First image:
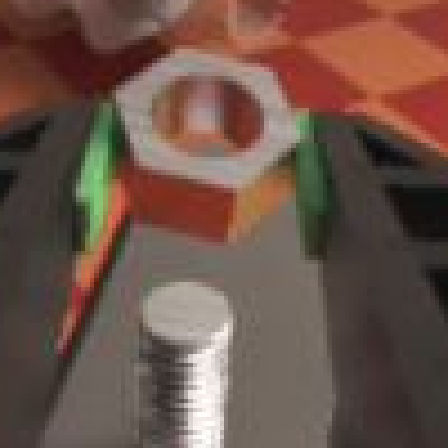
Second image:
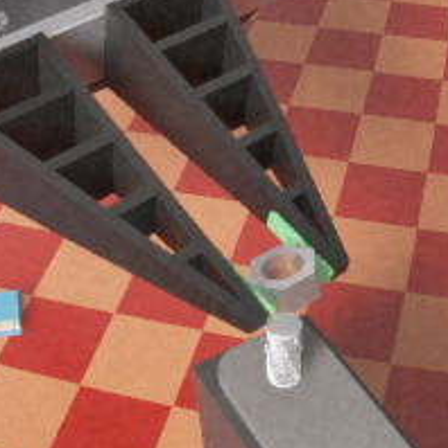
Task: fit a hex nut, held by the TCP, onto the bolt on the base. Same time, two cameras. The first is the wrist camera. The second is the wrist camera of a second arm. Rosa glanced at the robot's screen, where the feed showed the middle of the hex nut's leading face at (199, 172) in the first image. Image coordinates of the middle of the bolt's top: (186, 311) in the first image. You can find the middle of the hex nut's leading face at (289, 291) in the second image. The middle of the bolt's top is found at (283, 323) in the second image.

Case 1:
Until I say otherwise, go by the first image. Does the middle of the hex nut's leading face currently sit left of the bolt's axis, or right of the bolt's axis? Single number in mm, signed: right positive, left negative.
0.1
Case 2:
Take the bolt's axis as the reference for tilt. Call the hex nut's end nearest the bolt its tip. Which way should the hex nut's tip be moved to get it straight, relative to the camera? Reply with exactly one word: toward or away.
toward
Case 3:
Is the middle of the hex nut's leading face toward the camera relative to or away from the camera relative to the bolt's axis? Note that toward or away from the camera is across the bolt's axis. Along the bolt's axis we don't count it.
Away
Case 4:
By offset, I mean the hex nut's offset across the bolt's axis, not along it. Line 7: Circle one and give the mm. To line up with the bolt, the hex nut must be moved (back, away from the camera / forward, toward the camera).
Forward, toward the camera, 2.2 mm
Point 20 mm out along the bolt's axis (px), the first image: (203, 105)
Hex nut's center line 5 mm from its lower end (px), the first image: (205, 130)
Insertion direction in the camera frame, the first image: [-0.08, 0.89, 0.45]
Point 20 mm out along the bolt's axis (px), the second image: (282, 260)
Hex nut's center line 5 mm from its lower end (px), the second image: (284, 272)
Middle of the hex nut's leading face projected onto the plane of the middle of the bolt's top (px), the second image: (290, 330)
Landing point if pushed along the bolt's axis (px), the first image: (189, 294)
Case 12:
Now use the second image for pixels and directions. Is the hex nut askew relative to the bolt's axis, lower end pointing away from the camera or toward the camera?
Toward
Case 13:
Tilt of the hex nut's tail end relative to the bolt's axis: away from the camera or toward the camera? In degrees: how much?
Away, 10 degrees
